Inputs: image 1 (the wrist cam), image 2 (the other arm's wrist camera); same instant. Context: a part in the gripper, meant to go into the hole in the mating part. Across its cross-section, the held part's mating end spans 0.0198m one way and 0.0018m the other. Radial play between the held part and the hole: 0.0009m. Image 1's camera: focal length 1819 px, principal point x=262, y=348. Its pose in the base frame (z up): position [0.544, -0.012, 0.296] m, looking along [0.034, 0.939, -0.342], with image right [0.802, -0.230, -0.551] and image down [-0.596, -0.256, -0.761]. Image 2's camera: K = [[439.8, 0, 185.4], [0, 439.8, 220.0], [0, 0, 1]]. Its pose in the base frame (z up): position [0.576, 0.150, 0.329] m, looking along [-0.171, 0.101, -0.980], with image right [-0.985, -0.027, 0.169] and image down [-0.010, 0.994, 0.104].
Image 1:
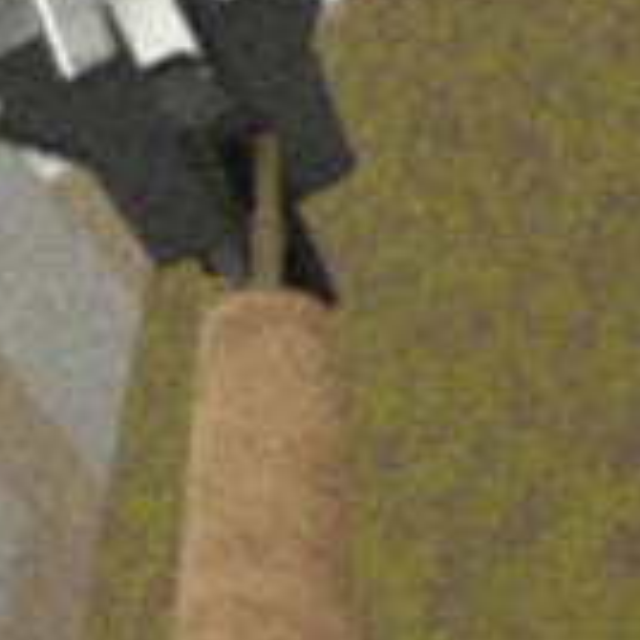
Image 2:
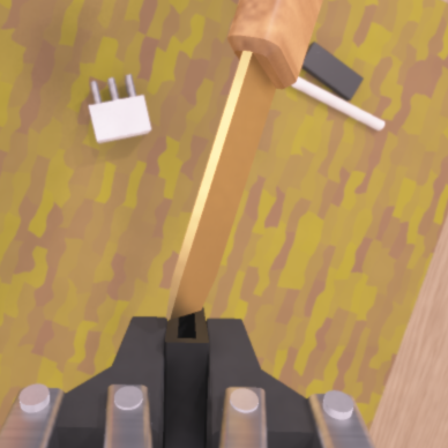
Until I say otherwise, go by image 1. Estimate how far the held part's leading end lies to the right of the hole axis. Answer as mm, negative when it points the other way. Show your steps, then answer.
Leading end at x=264, y=203, hole at x=264, y=221
Gap along the axis ≈ 2.5 mm
Pushed straight in, it lands at x=259, y=199
Its miss has a component of 5.4 px left
Scale that way ≈ 8.7 px/mm
Offset = 5.4 / 8.7 = 0.6 mm
Final answer: -0.6
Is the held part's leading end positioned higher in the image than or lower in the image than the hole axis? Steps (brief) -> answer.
Leading end at x=264, y=203, hole at x=264, y=221
Gap along the axis ≈ 2.5 mm
Pushed straight in, it lands at x=259, y=199
Its miss has a component of 23.0 px toward the top of the picture
Scale that way ≈ 8.77 px/mm
Offset = 23.0 / 8.77 = 2.6 mm
Final answer: higher
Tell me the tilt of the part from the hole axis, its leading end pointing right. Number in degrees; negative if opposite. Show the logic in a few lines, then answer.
Leading end at x=264, y=203
50 mm back along its center line: x=264, y=397
If it were straight, that would be at x=412, y=325
The difference has a component of 141.0 px left
At about 11.35 px/mm, that's 141.0 / 11.35 = 12.4 mm
Its rear end leans asin(12.4 / 50) = 14° that way, so its leading end points right
Final answer: 14
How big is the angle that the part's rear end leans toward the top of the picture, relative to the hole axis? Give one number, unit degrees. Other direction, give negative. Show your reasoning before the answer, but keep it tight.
Leading end at x=264, y=203
50 mm back along its center line: x=264, y=397
If it were straight, that would be at x=412, y=325
The difference has a component of 67.5 px toward the bottom of the picture
At about 11.27 px/mm, that's 67.5 / 11.27 = 6.0 mm
Its rear end leans asin(6.0 / 50) = 7° that way, so its leading end points toward the top of the picture
Final answer: -7
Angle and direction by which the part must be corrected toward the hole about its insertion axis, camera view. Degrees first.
25° counterclockwise
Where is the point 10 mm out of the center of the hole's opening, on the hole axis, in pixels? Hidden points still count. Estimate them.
x=288, y=241
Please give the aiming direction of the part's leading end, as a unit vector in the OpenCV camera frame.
[0.00, -0.40, 0.92]
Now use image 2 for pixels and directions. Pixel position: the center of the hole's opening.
x=186, y=321
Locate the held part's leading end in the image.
x=184, y=313
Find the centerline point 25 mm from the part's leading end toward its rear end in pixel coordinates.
x=220, y=201
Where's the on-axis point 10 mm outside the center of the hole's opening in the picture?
x=187, y=276
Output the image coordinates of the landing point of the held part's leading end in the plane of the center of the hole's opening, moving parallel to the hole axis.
x=184, y=325
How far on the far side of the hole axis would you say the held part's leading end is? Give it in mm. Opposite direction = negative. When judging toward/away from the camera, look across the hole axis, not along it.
-2.6
